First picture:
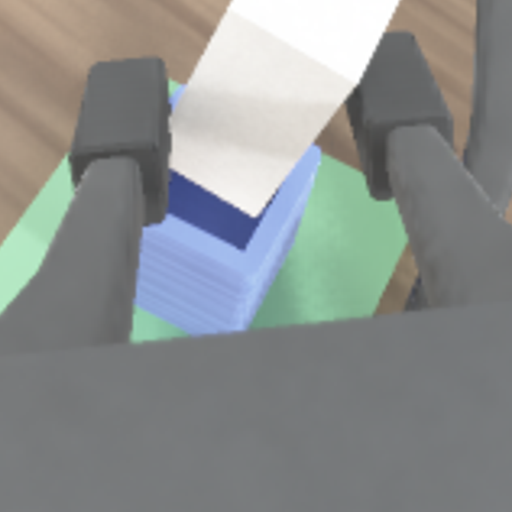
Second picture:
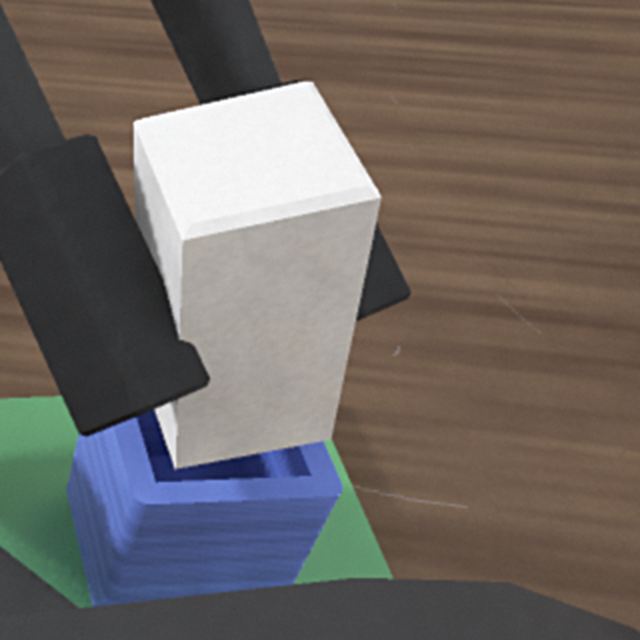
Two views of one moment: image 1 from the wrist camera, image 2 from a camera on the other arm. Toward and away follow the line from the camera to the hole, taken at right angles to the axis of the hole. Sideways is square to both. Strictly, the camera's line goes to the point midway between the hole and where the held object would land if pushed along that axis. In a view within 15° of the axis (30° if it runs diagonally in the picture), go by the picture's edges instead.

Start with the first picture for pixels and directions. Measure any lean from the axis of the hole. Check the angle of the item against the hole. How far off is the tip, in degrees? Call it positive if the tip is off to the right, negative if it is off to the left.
-12°
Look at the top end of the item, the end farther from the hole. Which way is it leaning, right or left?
Right
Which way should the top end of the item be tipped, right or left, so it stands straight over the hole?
It should be tipped left.
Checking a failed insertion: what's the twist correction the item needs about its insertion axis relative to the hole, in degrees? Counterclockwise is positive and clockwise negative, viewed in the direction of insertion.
-2°
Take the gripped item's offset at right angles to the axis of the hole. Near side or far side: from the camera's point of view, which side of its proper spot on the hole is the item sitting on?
Far side
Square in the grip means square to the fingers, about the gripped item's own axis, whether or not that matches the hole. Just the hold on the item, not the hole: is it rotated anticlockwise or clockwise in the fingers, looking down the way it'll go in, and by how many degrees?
Clockwise, 30°
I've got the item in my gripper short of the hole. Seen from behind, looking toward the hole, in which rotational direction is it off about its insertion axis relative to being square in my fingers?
Clockwise
